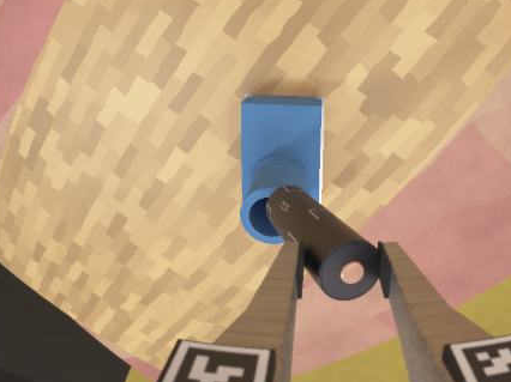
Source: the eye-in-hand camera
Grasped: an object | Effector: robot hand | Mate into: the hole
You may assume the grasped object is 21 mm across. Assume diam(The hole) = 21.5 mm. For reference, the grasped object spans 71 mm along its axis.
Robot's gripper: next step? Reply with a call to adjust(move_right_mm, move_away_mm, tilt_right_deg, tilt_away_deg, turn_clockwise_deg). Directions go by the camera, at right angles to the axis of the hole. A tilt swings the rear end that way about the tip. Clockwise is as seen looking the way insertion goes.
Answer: adjust(-6.8, 11.7, -18, 11, 0)

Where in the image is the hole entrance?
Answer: (271, 217)

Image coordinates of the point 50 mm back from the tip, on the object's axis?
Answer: (327, 248)

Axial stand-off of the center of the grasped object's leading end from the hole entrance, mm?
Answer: 9.2 mm

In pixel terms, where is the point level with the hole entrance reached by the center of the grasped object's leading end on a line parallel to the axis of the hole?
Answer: (289, 199)

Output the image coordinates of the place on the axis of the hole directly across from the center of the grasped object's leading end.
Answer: (268, 226)

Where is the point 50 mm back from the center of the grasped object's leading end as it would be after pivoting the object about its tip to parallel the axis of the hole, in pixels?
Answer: (278, 266)
